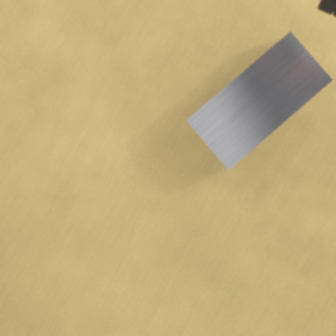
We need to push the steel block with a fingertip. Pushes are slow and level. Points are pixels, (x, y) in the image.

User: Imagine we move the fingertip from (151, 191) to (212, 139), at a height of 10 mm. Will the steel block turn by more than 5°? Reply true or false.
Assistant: false
